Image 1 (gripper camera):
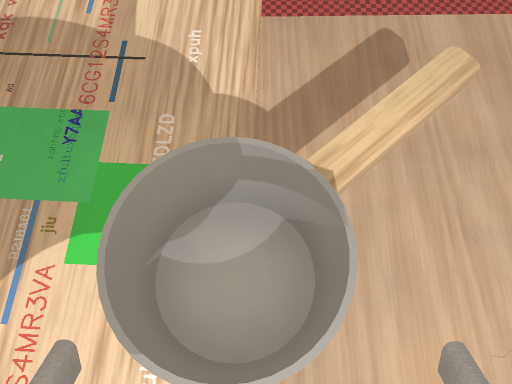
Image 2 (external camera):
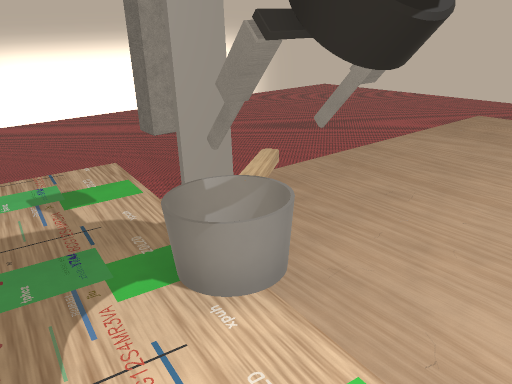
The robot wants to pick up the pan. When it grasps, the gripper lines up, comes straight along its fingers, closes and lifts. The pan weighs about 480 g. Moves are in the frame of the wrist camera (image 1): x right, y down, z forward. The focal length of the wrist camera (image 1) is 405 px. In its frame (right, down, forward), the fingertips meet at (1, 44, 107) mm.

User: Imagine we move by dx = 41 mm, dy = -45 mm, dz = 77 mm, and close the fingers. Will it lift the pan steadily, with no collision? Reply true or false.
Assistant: false

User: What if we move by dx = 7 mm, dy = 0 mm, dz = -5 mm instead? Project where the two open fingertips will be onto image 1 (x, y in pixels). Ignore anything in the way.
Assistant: (98, 363) and (475, 365)

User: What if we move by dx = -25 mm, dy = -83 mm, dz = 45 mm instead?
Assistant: (66, 87) and (318, 86)

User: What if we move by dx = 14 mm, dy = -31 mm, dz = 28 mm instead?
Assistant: (157, 229) and (441, 229)

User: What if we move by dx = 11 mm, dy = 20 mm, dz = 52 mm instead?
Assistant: (166, 351) and (406, 352)

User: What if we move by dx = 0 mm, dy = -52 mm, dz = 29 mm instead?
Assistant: (118, 166) and (399, 166)

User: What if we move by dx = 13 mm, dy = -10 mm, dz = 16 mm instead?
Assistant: (144, 301) and (456, 302)
